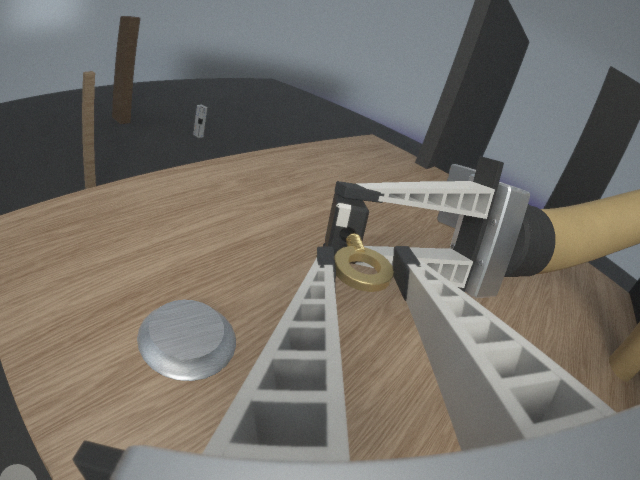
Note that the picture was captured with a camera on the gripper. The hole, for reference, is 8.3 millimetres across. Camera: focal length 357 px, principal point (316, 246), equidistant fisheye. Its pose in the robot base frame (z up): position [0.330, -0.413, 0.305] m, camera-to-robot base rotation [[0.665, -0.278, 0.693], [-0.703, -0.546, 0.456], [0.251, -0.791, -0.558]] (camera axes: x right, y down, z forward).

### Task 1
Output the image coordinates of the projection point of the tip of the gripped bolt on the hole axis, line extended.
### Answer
(349, 240)
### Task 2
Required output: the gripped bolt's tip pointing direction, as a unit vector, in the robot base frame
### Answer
[0.64, 0.77, -0.03]
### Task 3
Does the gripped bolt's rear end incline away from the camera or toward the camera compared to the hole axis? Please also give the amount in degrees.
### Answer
18.3 degrees away
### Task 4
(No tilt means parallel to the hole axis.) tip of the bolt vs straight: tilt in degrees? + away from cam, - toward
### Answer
-18.3°
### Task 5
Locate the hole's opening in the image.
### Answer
(347, 235)
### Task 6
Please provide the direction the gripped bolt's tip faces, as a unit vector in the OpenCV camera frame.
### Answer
[-0.12, -0.58, 0.81]
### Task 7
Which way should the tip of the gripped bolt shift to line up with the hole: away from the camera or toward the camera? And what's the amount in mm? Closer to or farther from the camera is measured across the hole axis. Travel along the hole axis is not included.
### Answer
0.1 mm away
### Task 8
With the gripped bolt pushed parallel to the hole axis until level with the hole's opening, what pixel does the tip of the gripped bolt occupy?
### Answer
(351, 234)
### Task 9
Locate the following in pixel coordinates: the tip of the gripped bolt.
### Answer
(353, 239)
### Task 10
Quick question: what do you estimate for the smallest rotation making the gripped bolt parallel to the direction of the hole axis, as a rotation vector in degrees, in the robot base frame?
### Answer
[-11, 9, -12]
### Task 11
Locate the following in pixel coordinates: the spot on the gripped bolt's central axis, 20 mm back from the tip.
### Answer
(361, 262)
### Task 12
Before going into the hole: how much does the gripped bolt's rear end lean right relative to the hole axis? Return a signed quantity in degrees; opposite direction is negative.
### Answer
3.1
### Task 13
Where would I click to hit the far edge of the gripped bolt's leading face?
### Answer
(354, 245)
